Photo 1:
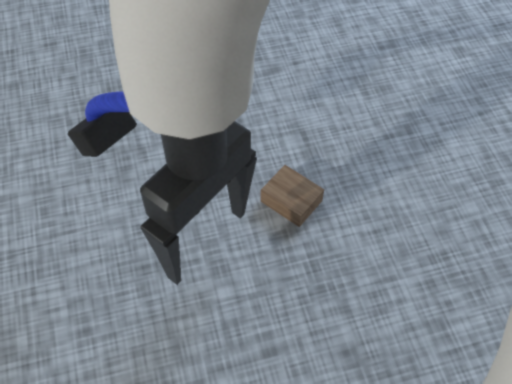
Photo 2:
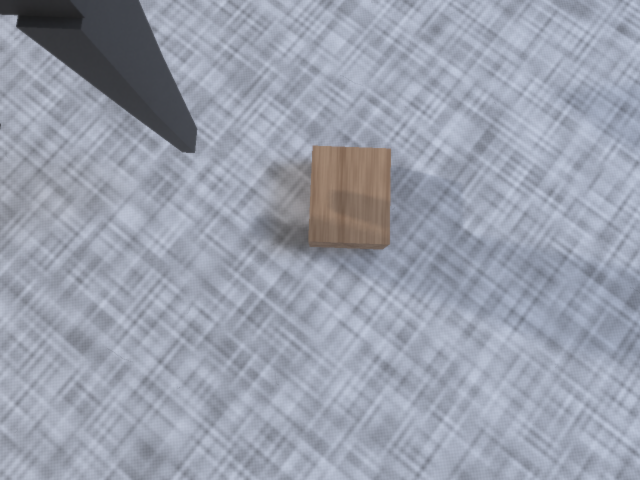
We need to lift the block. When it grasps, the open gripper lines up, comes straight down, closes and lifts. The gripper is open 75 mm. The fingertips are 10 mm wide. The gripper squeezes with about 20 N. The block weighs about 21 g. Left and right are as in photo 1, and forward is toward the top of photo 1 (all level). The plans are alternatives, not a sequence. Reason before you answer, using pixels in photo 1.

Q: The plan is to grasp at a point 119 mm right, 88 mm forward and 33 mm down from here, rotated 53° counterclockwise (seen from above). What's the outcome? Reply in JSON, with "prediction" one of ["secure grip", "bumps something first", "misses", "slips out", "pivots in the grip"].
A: Open fingertips: [325, 151] and [350, 214]
Their height above the table: 16 mm
Way in: clear.
Between the pads: nothing. They close 11 mm to the side of it.
Answer: {"prediction": "misses"}

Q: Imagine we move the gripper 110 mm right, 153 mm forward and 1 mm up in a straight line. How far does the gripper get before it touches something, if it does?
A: Path of the gripper's tip: [207, 246] to [328, 106]
Height above the table: 49 mm to 51 mm
Nothing is in the way.
Answer: All the way

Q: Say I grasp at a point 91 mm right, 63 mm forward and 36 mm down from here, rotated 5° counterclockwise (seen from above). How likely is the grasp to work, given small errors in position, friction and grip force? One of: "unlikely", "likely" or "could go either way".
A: Open fingertips: [289, 234] and [330, 177]
Their height above the table: 14 mm
Way in: clear.
The fingers overlap it by 6 mm from their tips.
Width at the pads: 37 mm
Once gripped, the pads press on it head-on.
Weight: about 21 g
Center of mass: [291, 195], 21 mm horizontally from the middle of where it's gripped
The pads can hold that.
Answer: likely

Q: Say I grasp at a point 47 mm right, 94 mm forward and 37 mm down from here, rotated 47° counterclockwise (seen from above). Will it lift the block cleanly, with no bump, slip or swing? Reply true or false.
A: Open fingertips: [257, 147] and [269, 211]
Their height above the table: 13 mm
Way in: clear.
The fingers overlap it by 7 mm from their tips.
They meet a corner or a slope.
That's too steep for friction to hold.
Answer: false

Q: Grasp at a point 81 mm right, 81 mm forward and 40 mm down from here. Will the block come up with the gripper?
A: Open fingertips: [273, 217] and [320, 167]
Their height above the table: 10 mm
Way in: clear.
The fingers overlap it by 11 mm from their tips.
Width at the pads: 37 mm
Once gripped, the pads press on it head-on.
Weight: about 21 g
Center of mass: [291, 195], 2 mm horizontally from the middle of where it's gripped
The pads can hold that.
Answer: Yes.

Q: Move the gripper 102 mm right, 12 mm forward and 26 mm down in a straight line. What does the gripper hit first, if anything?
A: Path of the gripper's tip: [207, 246] to [325, 248]
Height above the table: 49 mm to 23 mm
Nothing is in the way.
Answer: Nothing
